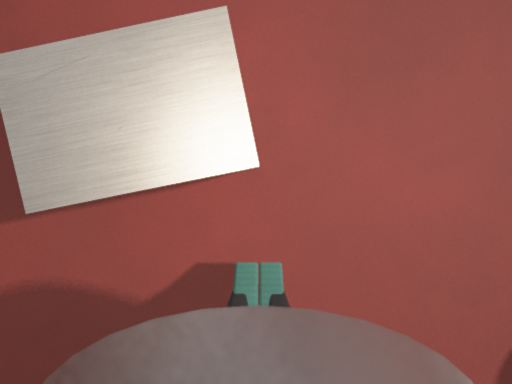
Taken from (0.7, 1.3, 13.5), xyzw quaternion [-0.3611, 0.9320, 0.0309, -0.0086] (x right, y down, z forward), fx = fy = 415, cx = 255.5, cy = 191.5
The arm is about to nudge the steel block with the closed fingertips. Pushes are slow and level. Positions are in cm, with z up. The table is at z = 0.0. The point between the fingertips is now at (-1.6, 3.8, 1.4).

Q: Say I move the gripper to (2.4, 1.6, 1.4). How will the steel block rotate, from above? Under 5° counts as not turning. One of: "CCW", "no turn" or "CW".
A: CCW
